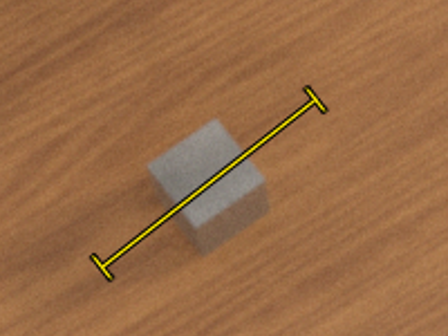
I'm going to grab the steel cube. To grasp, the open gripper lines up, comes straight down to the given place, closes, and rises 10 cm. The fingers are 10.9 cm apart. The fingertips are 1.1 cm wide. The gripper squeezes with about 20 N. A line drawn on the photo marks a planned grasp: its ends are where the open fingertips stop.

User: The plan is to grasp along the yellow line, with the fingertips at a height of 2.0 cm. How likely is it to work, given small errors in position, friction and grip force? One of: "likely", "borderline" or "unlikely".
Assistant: likely
